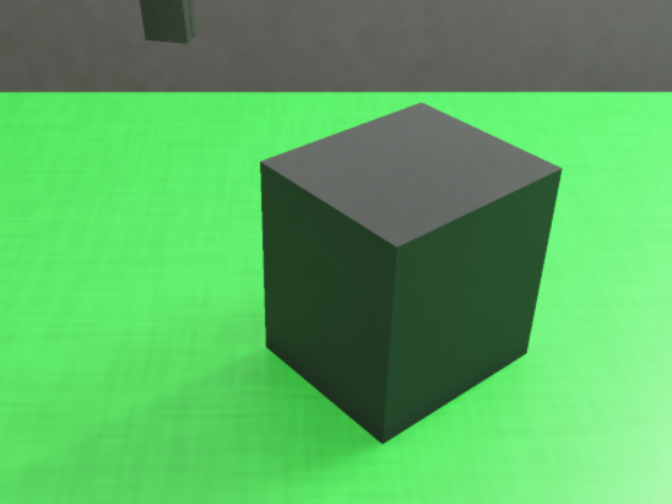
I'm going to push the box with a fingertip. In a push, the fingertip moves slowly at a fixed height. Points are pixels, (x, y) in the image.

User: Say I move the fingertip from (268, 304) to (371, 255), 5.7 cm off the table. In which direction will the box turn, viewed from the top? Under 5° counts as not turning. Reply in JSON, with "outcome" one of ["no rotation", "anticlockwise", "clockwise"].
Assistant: {"outcome": "no rotation"}
